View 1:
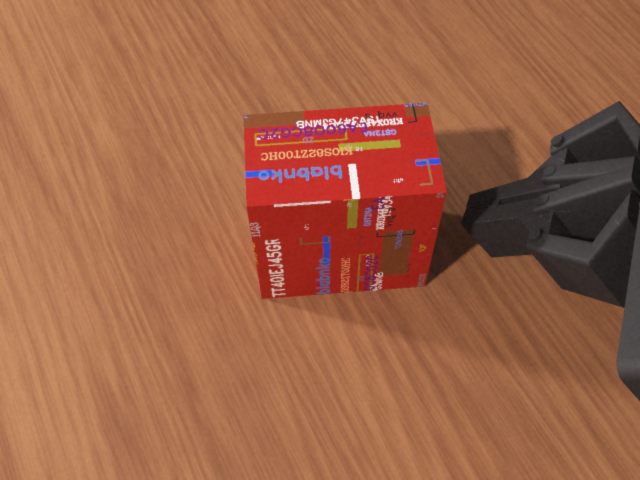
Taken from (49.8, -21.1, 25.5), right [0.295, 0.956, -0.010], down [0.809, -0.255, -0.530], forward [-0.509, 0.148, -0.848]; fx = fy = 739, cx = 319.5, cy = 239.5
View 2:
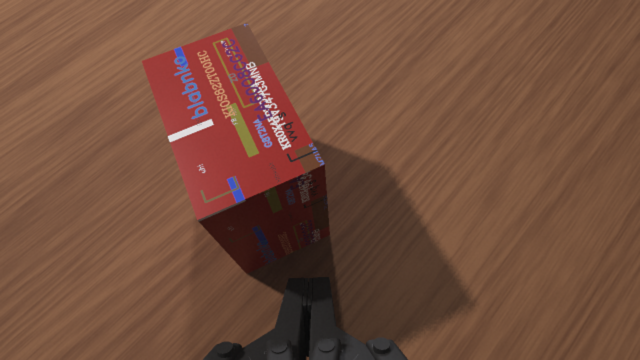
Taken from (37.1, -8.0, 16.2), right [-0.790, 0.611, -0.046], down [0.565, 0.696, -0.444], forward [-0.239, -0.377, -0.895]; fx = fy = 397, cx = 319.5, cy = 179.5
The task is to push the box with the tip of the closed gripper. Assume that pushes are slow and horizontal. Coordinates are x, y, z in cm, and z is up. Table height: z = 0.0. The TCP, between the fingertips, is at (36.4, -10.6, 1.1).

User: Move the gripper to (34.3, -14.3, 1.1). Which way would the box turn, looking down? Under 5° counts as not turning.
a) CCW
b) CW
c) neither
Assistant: a

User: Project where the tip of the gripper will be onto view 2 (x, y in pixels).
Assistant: (298, 198)
